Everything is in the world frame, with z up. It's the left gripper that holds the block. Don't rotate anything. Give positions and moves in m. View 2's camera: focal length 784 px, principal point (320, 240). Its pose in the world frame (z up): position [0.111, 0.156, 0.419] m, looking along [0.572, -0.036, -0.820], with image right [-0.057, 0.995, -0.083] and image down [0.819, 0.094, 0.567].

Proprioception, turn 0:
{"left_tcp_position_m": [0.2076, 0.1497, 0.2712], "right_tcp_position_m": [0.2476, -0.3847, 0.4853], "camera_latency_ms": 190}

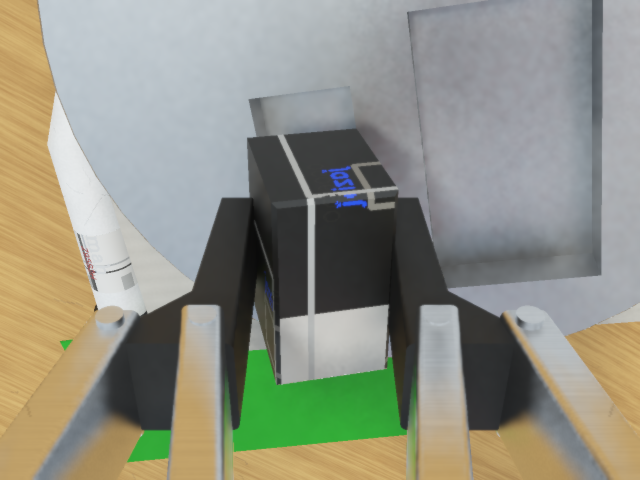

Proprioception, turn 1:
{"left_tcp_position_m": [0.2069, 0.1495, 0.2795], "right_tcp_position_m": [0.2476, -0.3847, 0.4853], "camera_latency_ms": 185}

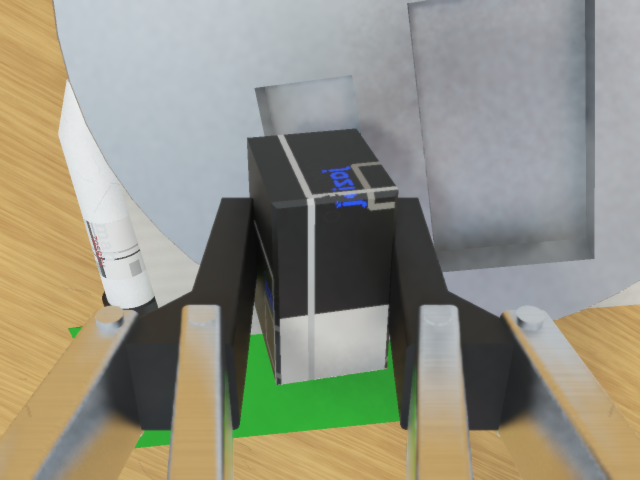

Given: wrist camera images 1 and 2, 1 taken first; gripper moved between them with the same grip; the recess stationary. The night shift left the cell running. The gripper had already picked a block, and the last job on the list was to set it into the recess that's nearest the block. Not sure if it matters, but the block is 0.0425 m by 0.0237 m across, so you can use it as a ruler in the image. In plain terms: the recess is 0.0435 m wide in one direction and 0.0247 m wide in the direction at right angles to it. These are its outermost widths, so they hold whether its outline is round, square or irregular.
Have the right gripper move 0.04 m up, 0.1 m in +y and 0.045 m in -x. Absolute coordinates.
[0.2026, -0.2847, 0.5253]
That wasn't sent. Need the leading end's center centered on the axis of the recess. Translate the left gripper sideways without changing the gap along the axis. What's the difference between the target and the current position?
[-0.0004, 0.0002, 0.0000]
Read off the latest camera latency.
185 ms
